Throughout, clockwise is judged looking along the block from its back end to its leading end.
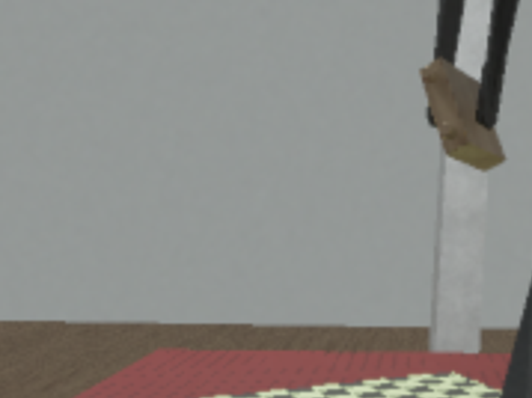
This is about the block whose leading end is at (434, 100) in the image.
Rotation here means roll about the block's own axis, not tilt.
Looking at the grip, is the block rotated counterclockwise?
no
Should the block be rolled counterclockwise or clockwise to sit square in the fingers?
counterclockwise
